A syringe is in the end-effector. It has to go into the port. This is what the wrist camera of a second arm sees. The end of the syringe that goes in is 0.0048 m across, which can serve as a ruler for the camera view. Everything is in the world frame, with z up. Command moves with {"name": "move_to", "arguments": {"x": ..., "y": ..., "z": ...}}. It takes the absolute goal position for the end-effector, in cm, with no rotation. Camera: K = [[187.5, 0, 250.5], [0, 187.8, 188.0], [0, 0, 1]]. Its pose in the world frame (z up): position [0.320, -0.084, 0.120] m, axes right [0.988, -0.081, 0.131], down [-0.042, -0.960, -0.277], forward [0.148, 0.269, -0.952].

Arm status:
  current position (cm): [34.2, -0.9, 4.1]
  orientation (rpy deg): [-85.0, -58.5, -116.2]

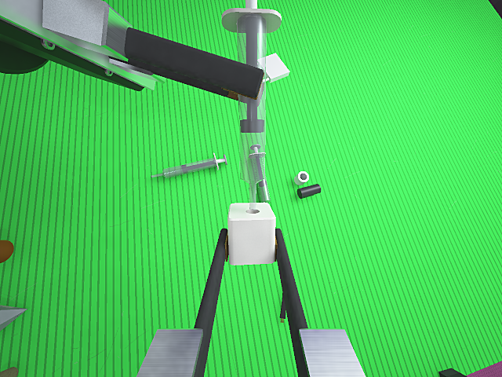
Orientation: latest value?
[-85.0, -58.5, -116.2]
